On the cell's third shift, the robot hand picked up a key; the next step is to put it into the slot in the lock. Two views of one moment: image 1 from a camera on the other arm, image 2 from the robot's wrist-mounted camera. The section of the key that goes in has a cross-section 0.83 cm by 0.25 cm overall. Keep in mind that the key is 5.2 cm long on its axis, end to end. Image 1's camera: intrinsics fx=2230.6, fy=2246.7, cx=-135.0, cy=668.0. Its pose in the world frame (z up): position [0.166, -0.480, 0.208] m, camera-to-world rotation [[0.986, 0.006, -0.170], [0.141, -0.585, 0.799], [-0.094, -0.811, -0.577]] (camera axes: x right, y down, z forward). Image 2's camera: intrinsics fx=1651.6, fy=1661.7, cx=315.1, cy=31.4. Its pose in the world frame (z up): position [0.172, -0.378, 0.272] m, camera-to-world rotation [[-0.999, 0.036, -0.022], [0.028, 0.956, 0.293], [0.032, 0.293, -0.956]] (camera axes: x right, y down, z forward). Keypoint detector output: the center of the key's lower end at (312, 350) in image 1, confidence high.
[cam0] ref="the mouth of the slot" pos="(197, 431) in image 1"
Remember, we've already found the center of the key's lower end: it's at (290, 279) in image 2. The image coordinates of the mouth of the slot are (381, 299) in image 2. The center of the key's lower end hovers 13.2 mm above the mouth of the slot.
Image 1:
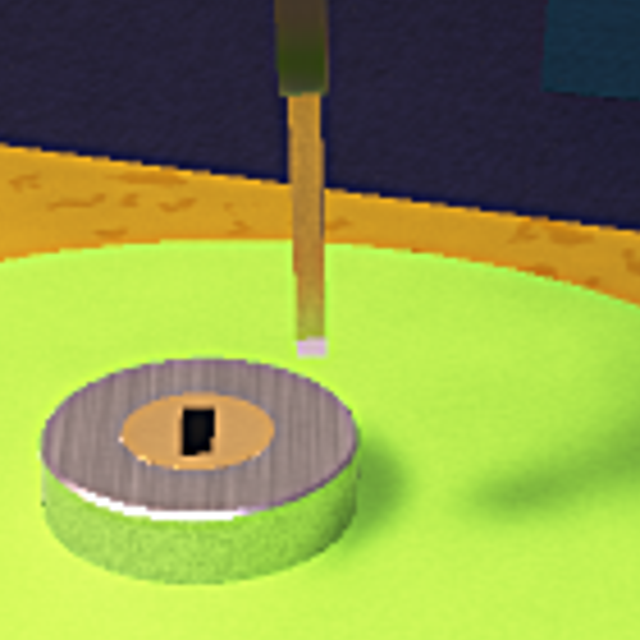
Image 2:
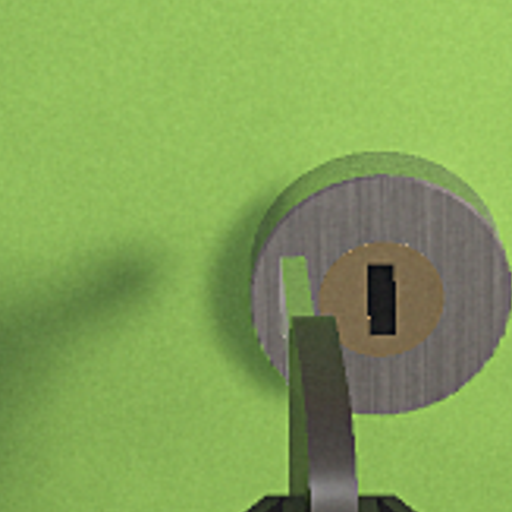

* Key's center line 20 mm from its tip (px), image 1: (306, 128)
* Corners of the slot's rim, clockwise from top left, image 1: (182, 408), (214, 407), (213, 454), (179, 455)
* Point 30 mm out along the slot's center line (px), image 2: (403, 439)
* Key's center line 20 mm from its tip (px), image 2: (304, 383)
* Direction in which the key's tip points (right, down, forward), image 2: [-0.08, -0.34, 0.94]
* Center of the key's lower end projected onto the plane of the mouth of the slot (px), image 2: (288, 227)
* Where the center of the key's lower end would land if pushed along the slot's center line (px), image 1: (309, 481)
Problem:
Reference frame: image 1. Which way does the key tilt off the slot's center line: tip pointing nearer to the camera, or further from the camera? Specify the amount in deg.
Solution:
3 deg nearer
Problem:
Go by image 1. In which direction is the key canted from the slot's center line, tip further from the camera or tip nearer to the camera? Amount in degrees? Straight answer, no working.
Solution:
3 deg nearer
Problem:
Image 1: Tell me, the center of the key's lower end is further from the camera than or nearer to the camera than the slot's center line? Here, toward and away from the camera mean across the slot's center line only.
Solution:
Nearer
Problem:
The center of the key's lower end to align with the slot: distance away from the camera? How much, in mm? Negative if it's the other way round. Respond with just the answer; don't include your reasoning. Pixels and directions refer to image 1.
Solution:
9
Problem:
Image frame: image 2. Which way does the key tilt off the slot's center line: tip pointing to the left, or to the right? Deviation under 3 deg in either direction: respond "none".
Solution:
none
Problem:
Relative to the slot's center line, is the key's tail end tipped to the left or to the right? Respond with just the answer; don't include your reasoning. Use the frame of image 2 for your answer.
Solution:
Right
